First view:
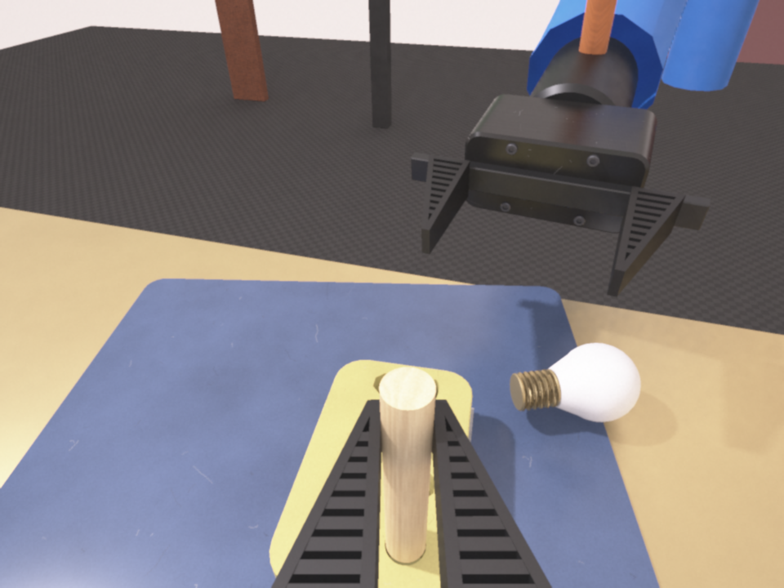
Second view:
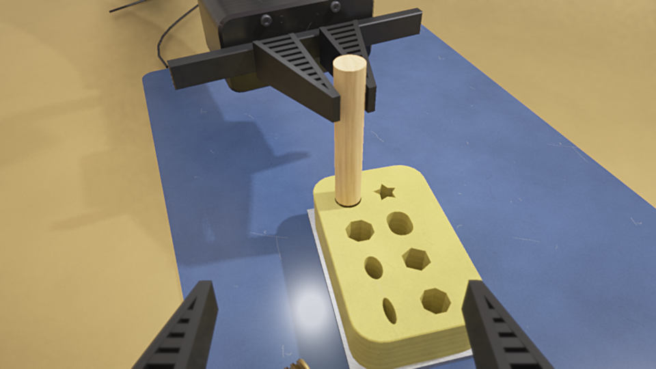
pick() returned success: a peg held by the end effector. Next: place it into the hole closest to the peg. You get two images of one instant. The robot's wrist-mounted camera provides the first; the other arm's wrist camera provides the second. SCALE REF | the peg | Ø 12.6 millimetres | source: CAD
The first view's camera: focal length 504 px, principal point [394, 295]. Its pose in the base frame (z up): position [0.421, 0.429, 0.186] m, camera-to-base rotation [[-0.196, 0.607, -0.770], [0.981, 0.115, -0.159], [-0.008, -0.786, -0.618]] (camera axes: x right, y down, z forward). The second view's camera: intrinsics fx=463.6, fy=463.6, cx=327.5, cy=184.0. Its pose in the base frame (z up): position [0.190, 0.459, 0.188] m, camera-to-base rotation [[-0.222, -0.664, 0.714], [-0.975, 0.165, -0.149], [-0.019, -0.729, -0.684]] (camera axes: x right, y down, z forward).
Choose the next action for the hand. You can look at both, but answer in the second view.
It's lined up and straight, so push it straight in.
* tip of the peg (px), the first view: [405, 541]
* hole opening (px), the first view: [405, 544]
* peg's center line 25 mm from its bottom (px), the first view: [406, 499]
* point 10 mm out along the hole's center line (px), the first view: [405, 528]
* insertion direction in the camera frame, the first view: [0.01, 0.79, 0.62]
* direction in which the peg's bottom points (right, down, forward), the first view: [0.01, 0.78, 0.62]
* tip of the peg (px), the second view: [347, 196]
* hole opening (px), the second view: [348, 198]
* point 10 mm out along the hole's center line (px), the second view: [348, 183]
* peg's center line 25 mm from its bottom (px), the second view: [348, 156]
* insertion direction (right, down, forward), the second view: [0.02, 0.73, 0.68]
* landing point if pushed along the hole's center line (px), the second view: [347, 198]
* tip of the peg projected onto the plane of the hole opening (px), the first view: [405, 544]
